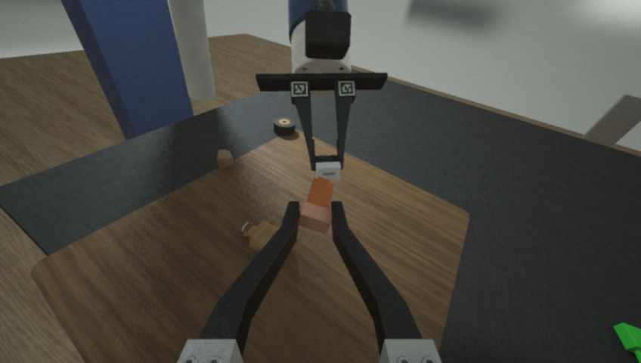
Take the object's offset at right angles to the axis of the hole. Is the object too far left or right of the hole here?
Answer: left
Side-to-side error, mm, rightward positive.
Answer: -4.8 mm
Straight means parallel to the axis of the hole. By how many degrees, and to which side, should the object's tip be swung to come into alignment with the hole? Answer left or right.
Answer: 12 degrees, left
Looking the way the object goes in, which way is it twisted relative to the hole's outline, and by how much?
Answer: Clockwise, 17°
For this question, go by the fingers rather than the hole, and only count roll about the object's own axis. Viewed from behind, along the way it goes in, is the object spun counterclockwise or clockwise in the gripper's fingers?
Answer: clockwise
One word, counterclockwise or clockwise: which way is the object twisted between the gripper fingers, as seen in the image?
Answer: clockwise
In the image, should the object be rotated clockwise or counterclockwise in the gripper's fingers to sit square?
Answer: counterclockwise
